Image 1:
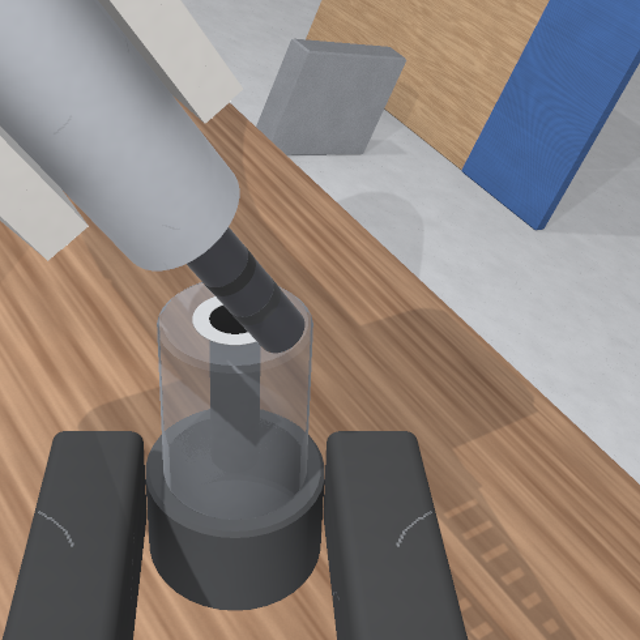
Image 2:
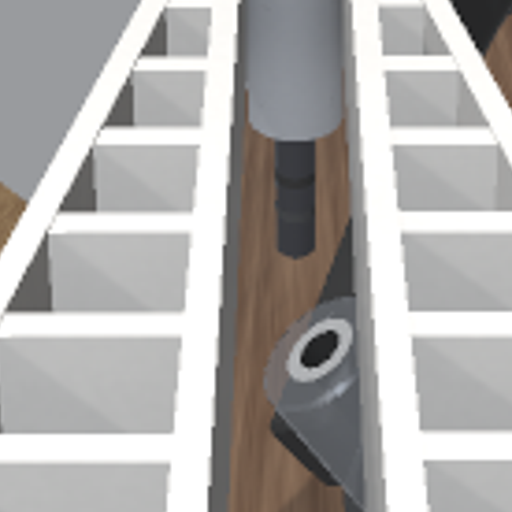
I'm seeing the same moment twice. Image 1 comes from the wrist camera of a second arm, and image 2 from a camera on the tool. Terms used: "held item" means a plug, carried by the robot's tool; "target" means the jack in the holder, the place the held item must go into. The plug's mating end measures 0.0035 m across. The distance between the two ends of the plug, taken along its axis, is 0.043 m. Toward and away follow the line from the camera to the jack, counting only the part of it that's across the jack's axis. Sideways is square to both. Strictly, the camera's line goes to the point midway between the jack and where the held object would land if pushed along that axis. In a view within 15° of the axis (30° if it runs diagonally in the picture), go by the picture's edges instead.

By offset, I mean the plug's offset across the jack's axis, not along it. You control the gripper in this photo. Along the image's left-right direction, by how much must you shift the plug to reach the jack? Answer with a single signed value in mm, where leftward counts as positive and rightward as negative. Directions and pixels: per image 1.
+3.6 mm
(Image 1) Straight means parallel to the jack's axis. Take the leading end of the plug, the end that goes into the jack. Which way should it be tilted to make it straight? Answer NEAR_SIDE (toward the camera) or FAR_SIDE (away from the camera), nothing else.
NEAR_SIDE
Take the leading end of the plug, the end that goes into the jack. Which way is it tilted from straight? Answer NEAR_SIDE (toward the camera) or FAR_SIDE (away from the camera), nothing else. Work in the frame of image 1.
FAR_SIDE
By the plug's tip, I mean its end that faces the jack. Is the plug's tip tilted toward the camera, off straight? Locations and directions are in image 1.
No.
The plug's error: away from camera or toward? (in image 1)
Toward the camera.
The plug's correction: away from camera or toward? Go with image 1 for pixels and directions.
Away from the camera.
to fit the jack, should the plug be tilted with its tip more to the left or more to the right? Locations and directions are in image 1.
left
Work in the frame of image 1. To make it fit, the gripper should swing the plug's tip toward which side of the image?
Left
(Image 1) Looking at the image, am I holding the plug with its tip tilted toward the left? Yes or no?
No
